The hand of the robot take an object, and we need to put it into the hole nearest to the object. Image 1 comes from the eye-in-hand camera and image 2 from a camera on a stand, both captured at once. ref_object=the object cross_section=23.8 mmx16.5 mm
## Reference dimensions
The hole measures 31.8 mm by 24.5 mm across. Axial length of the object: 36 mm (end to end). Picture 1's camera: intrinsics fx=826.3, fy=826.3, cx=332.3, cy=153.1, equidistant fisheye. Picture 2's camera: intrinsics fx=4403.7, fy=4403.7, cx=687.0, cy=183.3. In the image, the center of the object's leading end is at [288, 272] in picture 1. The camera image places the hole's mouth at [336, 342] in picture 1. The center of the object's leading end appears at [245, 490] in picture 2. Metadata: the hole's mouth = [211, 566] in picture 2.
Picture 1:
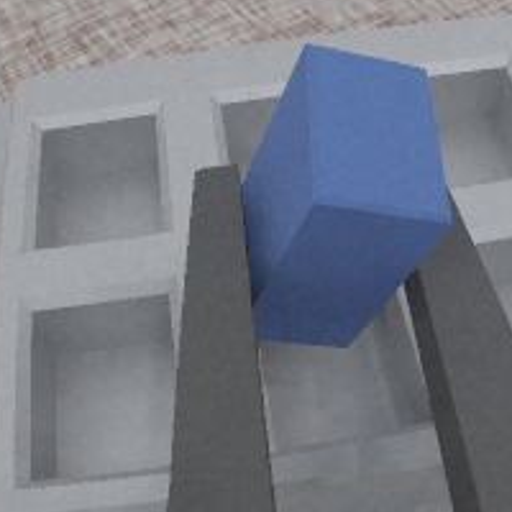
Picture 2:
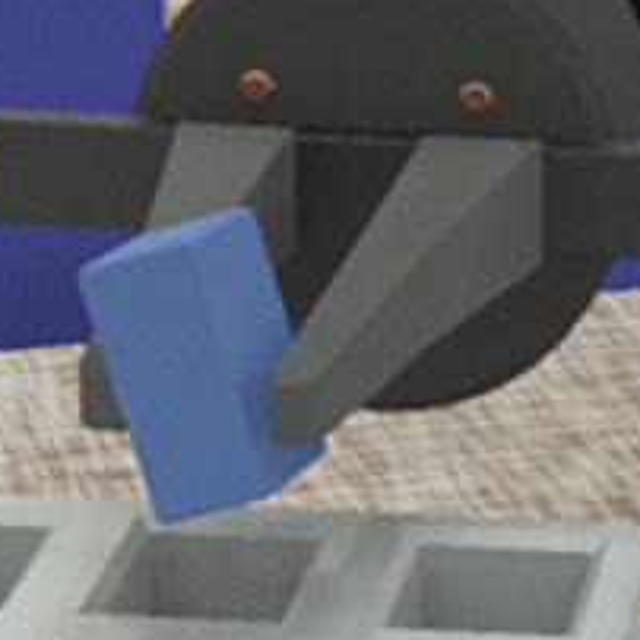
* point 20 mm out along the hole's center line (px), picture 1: [336, 268]
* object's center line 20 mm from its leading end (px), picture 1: [333, 199]
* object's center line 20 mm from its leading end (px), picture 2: [200, 348]
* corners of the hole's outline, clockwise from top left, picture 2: [149, 518], [322, 526], [277, 617], [95, 608]
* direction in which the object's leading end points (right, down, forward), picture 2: [0.29, 0.95, 0.11]
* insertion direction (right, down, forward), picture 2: [0.00, 0.95, 0.31]
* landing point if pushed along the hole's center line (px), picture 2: [248, 583]
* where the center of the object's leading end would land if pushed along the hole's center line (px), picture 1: [292, 321]
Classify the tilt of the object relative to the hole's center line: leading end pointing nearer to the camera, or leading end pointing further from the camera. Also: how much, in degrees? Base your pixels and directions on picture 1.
further, 6.2°
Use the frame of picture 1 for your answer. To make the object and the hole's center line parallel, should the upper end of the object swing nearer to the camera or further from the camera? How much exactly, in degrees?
further, 6.2°
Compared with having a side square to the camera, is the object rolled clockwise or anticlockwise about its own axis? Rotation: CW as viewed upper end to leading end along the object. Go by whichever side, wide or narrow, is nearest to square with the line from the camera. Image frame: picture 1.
anticlockwise
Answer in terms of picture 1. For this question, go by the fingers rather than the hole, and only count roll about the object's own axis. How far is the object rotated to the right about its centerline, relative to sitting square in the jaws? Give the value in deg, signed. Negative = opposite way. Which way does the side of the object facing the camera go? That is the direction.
-5.0
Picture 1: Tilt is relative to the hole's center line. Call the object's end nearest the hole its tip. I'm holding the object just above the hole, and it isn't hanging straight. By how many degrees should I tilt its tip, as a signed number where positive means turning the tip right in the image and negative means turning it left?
19.4°
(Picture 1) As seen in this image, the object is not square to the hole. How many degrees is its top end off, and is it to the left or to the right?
19.4 degrees, to the right
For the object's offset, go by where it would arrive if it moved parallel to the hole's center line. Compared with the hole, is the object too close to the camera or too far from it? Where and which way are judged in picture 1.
Too far
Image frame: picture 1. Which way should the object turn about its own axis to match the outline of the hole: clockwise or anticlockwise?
anticlockwise
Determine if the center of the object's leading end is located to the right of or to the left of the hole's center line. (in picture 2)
right
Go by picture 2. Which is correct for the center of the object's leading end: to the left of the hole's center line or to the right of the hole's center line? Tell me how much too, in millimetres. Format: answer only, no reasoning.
right, 4.9 mm
